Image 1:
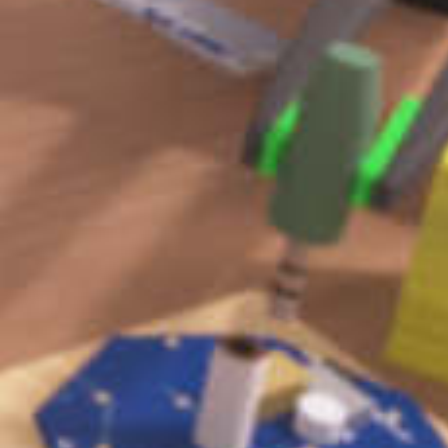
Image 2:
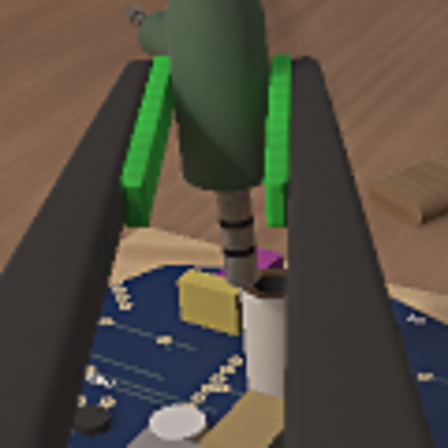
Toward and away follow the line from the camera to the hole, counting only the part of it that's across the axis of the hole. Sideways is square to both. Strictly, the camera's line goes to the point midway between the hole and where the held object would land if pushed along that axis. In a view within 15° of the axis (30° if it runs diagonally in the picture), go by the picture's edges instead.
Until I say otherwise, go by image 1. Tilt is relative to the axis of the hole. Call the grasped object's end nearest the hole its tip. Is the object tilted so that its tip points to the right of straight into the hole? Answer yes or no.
no
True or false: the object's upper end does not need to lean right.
true
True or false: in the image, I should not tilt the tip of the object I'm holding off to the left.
True
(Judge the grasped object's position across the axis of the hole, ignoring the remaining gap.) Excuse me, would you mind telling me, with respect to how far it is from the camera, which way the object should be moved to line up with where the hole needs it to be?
Nearer the camera
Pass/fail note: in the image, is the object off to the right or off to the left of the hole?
Off to the right
